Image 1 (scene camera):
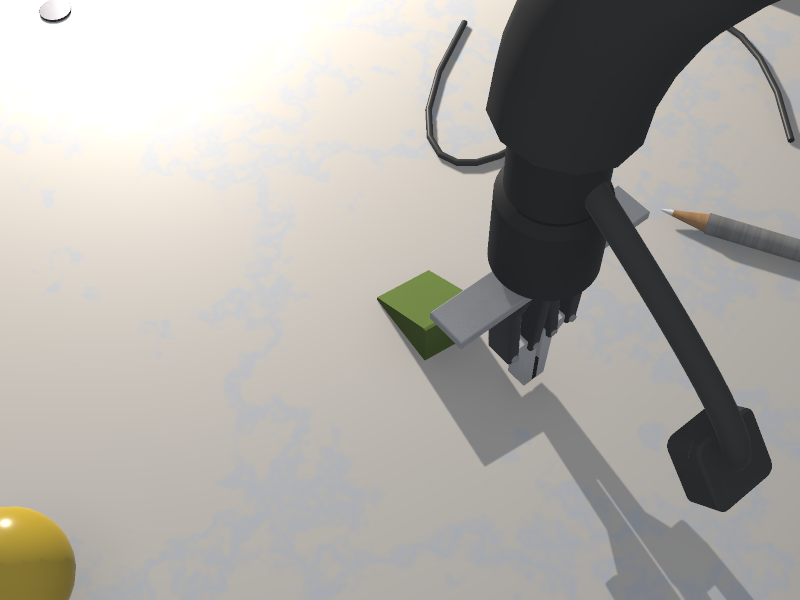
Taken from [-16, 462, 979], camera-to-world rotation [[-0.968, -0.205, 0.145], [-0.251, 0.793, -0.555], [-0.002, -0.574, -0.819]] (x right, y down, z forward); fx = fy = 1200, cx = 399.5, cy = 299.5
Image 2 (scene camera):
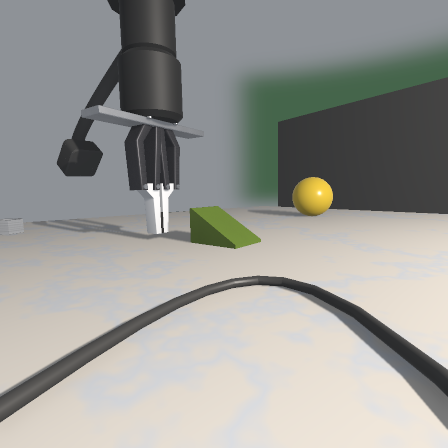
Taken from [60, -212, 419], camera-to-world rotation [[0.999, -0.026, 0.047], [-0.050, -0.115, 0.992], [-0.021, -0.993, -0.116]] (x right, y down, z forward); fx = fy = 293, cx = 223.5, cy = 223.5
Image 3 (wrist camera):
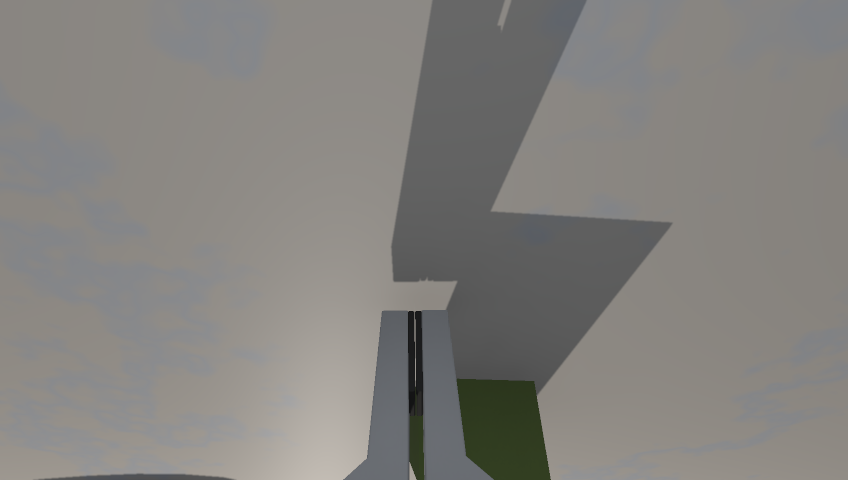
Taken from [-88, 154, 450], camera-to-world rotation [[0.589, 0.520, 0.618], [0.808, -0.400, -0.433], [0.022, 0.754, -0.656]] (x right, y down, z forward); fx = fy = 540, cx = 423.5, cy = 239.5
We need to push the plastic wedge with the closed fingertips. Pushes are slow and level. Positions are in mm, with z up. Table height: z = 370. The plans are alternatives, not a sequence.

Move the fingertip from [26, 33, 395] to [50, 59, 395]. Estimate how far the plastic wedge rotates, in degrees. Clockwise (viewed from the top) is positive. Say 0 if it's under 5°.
12

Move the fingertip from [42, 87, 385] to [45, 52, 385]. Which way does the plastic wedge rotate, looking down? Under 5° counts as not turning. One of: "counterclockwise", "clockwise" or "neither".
counterclockwise

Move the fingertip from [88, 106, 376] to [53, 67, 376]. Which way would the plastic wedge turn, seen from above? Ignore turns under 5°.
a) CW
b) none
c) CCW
c

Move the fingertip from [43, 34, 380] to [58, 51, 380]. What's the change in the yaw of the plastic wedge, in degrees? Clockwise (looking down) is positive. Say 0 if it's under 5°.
0

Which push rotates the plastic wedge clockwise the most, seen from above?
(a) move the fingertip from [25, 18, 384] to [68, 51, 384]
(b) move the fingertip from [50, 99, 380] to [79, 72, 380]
(b)

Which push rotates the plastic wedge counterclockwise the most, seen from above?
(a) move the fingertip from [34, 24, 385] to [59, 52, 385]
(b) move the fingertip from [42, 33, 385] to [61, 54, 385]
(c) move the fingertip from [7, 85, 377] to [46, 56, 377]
(c)

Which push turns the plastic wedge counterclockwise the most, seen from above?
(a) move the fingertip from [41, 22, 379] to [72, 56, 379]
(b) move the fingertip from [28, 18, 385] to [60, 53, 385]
(a)
